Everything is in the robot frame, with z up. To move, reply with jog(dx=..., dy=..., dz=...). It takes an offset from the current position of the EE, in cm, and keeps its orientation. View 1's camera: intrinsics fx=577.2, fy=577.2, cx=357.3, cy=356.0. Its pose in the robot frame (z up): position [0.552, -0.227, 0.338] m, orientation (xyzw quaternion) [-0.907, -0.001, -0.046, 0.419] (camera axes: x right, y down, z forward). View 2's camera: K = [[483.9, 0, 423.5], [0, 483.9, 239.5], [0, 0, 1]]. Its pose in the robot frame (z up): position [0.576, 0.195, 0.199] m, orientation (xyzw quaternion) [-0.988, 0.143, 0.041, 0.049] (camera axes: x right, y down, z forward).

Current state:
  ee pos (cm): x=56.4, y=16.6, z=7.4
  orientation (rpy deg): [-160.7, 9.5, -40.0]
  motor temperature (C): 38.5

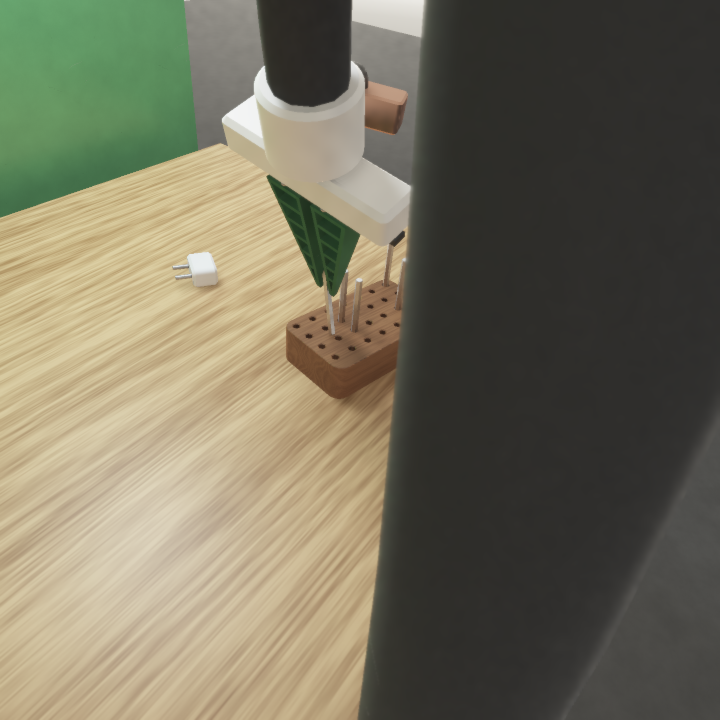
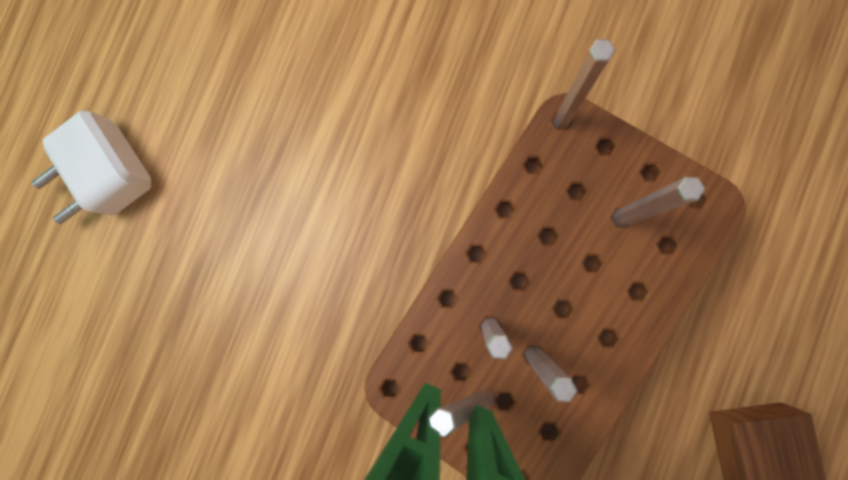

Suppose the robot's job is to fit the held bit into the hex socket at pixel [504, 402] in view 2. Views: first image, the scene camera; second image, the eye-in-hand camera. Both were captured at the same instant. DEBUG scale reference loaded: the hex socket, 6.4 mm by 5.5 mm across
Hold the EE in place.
jog(dx=0.0, dy=0.0, dz=0.0)
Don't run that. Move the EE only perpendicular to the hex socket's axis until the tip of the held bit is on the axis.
jog(dx=0.6, dy=-0.3, dz=0.0)
